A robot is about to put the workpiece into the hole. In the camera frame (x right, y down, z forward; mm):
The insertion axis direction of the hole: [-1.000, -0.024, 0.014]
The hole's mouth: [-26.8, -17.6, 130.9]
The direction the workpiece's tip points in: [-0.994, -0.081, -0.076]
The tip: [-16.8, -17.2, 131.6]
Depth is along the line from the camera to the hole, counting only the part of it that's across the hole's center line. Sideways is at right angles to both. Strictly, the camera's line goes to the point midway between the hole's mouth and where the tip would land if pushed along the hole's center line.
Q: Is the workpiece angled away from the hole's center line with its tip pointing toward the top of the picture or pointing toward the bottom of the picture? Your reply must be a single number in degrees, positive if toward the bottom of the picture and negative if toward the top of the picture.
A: -4

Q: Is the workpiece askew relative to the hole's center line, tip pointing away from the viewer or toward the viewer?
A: toward

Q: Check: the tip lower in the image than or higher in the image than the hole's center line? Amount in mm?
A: 0 mm

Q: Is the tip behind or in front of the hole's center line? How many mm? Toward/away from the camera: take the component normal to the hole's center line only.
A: 1 mm behind
